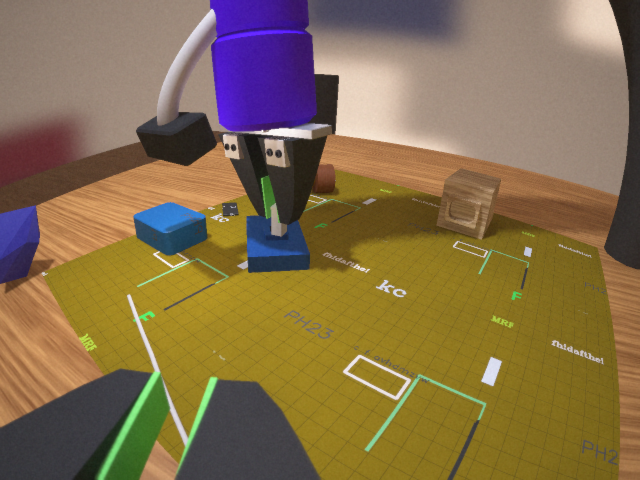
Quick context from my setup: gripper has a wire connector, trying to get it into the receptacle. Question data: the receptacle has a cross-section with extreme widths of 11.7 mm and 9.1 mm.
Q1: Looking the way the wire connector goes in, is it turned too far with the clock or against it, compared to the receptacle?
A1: With it
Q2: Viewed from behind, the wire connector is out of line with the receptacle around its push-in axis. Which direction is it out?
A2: Clockwise
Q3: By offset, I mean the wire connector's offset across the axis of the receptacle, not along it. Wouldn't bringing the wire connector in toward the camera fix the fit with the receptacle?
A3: No
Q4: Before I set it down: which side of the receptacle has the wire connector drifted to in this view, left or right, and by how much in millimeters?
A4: Right, 2.8 millimeters
